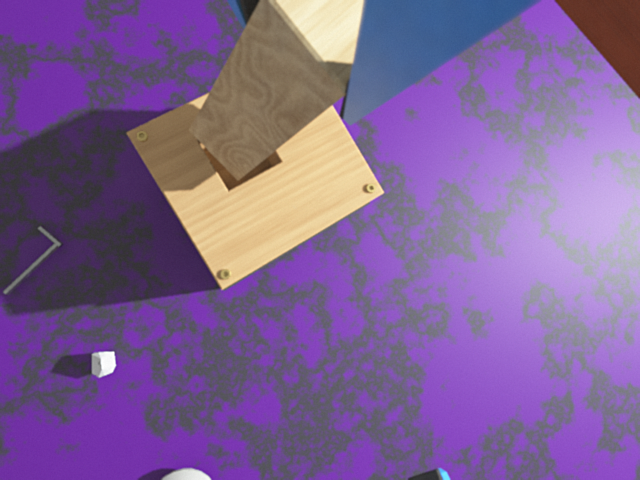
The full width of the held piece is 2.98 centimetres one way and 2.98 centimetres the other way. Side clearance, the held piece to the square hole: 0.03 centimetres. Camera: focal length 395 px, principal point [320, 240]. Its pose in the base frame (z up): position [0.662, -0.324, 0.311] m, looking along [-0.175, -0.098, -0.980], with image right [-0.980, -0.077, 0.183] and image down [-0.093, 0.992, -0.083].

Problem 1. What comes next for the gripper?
Tilt the held piece's top 18.5° left, pivoting on its bottom. Turn it 16.7° clockwise, as seen from its top. Move the held piece 1 mm right and 2 mm closer to the camera. Then slide it straight in.
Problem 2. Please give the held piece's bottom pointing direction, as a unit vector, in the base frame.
[0.31, 0.06, -0.95]
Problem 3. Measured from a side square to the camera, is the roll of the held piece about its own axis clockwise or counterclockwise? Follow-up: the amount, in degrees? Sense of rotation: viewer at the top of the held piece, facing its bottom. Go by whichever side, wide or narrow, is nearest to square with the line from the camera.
Clockwise, 5.5°
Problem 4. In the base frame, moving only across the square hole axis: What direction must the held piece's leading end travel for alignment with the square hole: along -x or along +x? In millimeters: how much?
-x, 2 mm
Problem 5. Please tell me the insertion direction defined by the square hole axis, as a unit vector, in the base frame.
[0.00, 0.00, -1.00]
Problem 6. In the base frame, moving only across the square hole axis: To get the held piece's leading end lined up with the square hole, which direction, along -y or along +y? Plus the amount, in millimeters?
+y, 2 mm
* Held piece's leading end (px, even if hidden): [235, 136]
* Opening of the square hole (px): [239, 149]
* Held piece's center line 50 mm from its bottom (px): [277, 88]
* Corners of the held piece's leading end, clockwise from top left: [191, 131], [233, 95], [275, 141], [237, 178]
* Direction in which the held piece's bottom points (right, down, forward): [-0.48, 0.11, 0.87]
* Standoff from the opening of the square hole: 12 mm
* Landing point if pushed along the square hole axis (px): [236, 145]
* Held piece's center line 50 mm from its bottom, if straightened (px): [231, 86]
